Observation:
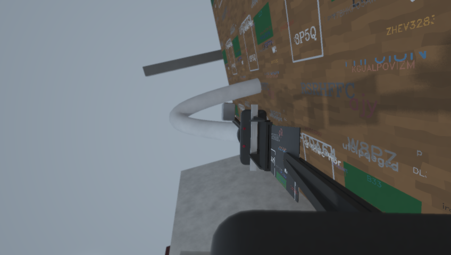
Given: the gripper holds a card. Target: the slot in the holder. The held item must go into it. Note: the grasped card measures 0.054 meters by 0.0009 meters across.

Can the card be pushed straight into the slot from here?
Yes. It's lined up and straight, so guide it straight in.
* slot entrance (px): (268, 146)
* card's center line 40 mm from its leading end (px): (281, 154)
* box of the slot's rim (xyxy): [267, 125, 269, 167]
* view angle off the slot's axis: 14 deg
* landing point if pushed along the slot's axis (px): (268, 146)
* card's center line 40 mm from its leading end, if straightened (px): (280, 154)
